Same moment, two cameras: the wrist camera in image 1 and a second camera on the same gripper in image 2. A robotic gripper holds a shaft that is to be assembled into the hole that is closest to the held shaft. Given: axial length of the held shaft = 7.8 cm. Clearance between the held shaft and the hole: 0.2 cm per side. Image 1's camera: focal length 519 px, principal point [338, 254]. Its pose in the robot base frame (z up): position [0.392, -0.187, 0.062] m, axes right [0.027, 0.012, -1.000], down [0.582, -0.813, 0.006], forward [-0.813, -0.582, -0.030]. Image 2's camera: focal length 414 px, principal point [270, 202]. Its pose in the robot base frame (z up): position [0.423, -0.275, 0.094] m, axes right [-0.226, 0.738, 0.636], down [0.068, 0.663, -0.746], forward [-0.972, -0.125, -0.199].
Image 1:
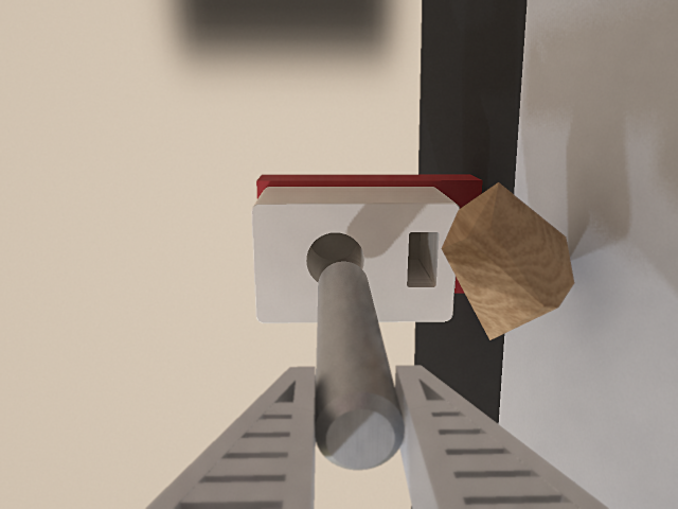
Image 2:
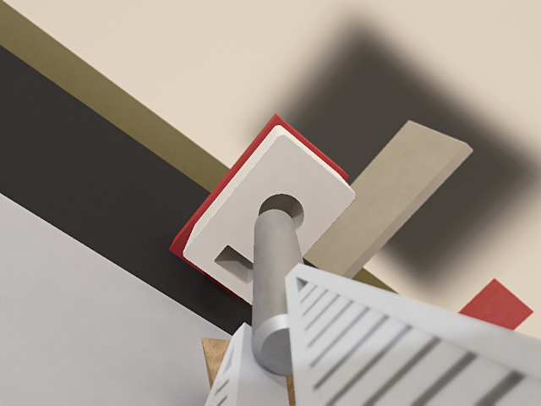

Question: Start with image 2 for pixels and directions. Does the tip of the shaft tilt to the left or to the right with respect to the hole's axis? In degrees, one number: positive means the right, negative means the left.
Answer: 0
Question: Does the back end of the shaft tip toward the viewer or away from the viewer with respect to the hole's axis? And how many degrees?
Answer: 0°
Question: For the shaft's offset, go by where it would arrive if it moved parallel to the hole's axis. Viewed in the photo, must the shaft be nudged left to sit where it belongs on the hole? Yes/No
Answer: No
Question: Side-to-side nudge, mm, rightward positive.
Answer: 3.5 mm
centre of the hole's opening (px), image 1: [335, 260]
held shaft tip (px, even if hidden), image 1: [343, 283]
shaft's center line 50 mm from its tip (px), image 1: [351, 359]
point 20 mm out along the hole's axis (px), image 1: [336, 280]
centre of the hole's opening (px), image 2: [281, 215]
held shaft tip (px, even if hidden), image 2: [274, 226]
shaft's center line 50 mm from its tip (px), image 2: [281, 287]
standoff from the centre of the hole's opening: 0.0144 m
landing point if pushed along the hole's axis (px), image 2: [272, 215]
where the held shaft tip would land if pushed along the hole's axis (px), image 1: [341, 269]
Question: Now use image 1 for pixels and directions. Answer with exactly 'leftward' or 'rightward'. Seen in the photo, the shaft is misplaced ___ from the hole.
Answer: rightward
